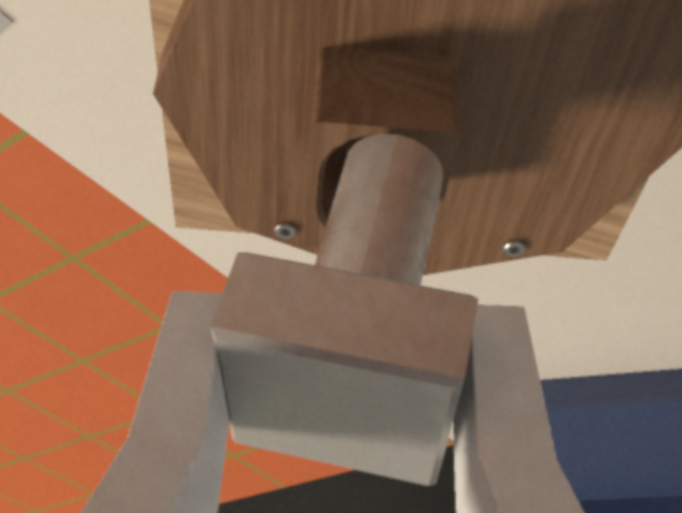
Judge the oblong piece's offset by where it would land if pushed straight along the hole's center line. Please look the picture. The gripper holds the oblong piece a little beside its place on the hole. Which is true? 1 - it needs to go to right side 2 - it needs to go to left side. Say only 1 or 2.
2

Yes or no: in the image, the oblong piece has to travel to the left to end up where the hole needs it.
Yes

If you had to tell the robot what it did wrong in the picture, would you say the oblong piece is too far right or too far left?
I'd say it's too far right.

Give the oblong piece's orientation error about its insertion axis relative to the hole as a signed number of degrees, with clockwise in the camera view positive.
-3°

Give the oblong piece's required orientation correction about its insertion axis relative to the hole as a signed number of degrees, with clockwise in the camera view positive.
3°

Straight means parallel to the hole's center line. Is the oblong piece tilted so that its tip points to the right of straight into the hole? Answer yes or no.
yes

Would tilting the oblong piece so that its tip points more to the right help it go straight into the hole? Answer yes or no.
no

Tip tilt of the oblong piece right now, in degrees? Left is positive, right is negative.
-10°

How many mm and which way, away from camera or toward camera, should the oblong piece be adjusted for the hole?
8 mm away from the camera.
